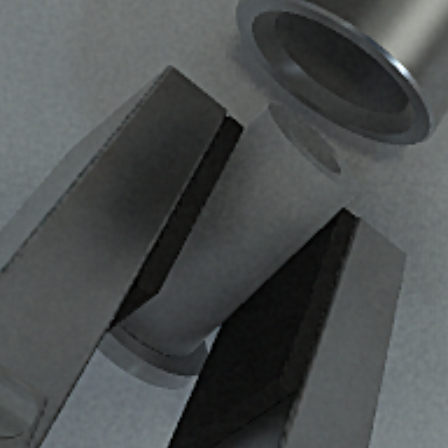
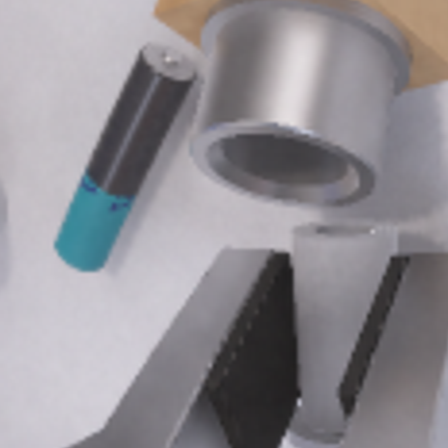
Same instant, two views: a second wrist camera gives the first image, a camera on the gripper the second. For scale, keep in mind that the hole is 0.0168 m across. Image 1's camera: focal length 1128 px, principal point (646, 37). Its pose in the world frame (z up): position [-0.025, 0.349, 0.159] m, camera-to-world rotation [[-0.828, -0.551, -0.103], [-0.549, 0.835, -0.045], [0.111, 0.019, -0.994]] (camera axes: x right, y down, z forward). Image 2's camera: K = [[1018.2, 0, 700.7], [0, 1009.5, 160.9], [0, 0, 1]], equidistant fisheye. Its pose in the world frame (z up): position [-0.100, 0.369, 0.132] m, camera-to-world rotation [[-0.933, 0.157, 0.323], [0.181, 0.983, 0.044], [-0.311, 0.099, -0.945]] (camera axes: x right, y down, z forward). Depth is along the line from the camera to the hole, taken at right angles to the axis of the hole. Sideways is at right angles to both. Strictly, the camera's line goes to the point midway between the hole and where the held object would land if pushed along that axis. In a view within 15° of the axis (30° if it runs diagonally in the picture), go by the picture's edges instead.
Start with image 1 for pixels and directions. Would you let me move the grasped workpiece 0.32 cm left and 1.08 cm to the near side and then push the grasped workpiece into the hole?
No. Tilt the grasped workpiece's back end 10° right and 31° to the near side, pivoting on its tip. Then make that move, and guide it straight in.

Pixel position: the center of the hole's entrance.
(332, 75)

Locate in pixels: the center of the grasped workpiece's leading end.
(315, 147)

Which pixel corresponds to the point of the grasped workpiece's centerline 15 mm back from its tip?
(217, 240)

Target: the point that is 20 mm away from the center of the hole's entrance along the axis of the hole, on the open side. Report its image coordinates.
(217, 227)

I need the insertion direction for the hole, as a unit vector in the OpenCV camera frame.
[0.42, -0.73, 0.54]

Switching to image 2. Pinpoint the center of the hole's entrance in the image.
(282, 170)

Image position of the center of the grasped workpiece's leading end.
(344, 229)

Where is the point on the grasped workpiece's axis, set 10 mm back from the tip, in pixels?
(347, 303)

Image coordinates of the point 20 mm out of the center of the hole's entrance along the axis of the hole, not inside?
(256, 322)

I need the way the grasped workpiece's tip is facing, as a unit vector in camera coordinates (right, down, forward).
[0.03, -0.99, -0.12]

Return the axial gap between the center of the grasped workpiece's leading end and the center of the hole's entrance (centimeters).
0.40

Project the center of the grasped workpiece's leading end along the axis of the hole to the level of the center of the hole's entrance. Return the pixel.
(348, 201)

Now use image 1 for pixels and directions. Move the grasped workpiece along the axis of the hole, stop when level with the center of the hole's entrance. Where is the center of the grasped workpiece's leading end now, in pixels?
(334, 121)
